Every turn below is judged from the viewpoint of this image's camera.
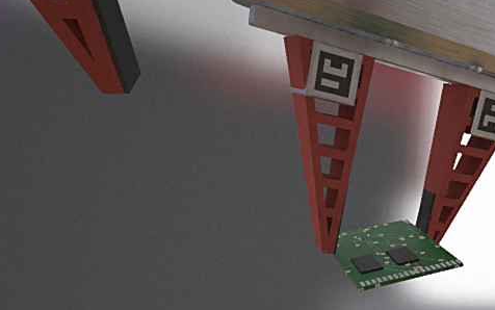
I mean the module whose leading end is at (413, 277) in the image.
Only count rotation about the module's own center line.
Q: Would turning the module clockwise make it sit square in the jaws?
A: Yes
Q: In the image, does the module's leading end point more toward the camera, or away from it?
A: Toward
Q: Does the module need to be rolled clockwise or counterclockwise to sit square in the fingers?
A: Clockwise
